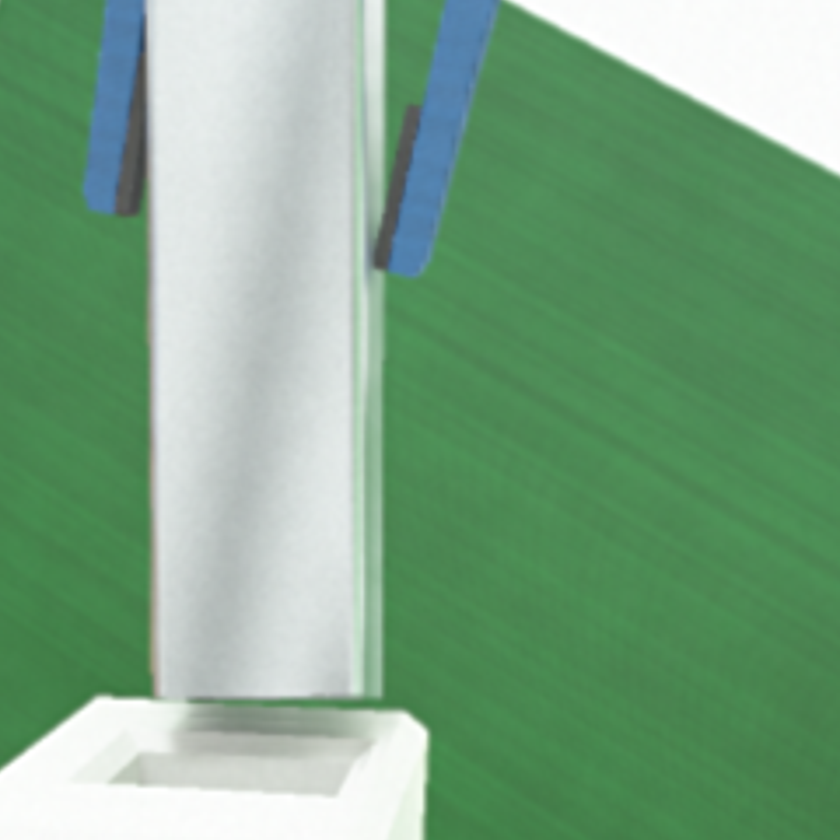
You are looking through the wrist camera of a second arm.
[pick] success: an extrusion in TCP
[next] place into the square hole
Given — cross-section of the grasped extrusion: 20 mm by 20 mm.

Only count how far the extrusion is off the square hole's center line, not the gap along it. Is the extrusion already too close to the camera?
No
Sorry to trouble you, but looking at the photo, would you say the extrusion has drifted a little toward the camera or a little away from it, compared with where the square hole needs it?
away
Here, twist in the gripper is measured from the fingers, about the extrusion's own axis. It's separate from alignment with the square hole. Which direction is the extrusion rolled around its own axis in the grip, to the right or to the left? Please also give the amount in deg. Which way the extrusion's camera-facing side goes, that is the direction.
1 deg left
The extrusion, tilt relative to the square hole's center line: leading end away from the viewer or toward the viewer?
toward
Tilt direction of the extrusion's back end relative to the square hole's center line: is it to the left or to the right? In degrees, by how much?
2 deg left
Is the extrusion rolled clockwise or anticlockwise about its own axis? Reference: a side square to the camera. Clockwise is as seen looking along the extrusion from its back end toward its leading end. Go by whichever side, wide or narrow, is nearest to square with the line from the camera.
clockwise
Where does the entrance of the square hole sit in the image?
(228, 760)
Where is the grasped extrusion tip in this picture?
(270, 697)
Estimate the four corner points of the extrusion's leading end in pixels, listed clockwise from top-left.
(150, 698), (362, 694), (382, 697), (190, 700)
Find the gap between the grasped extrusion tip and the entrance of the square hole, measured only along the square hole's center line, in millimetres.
3
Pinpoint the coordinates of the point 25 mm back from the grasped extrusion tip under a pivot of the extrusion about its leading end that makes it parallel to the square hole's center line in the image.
(278, 434)
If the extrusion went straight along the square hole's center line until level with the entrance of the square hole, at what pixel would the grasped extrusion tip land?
(270, 728)
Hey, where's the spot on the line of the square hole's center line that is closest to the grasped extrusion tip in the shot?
(229, 727)
